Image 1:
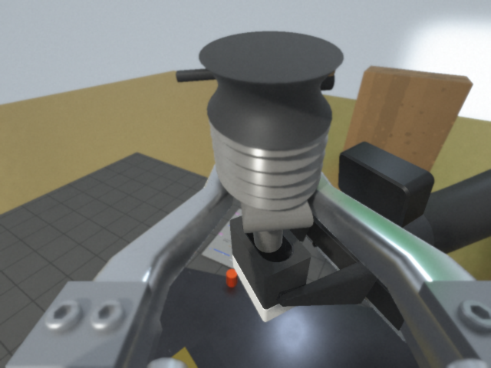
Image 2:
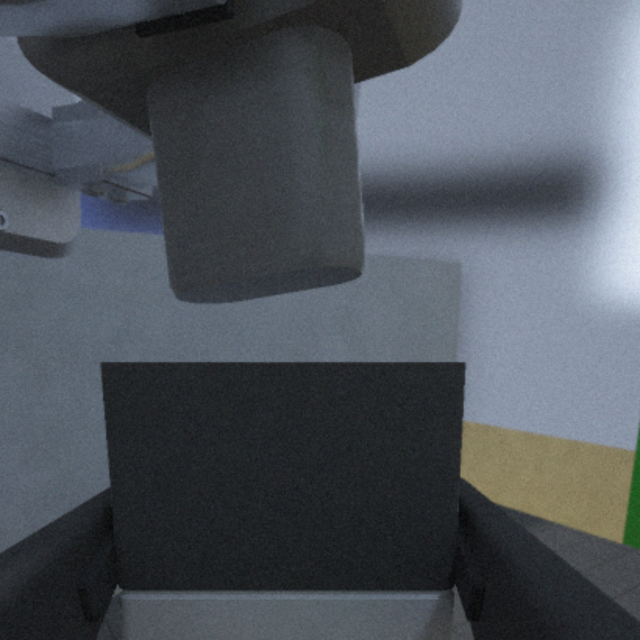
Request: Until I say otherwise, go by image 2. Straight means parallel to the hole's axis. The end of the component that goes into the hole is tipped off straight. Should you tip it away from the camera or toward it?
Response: away
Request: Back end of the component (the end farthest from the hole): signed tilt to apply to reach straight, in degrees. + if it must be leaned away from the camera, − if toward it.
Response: -4°
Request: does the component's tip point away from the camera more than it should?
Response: no
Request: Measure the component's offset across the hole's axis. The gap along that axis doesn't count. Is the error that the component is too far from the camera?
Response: Yes
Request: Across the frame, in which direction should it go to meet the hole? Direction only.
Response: right
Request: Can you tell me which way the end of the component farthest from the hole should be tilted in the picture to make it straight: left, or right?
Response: Right
